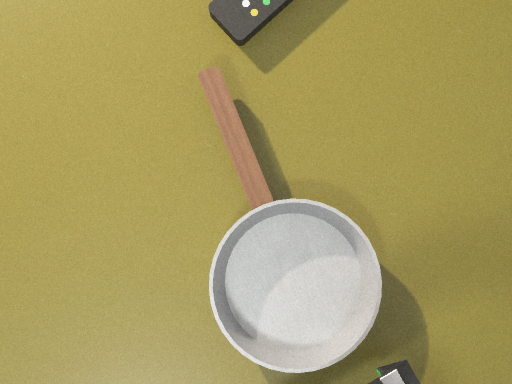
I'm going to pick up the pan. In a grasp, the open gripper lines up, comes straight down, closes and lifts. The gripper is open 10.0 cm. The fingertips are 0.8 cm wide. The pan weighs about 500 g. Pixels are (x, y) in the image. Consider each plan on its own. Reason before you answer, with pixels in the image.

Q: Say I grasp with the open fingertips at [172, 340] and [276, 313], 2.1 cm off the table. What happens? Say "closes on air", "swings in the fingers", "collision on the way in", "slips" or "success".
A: Way in: clear.
The fingers overlap it by 1.3 cm from their tips.
Width at the pads: 0.9 cm
Once gripped, the pads press on it about 20° from head-on.
Weight: about 500 g
Center of mass: [289, 271], 7.8 cm horizontally from the middle of where it's gripped
That's more twist than the pads can resist.
Answer: swings in the fingers

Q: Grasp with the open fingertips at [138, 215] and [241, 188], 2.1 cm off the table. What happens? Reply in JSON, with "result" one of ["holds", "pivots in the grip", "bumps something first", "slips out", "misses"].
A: Way in: a finger hits the pan at [241, 184].
Answer: {"result": "bumps something first"}
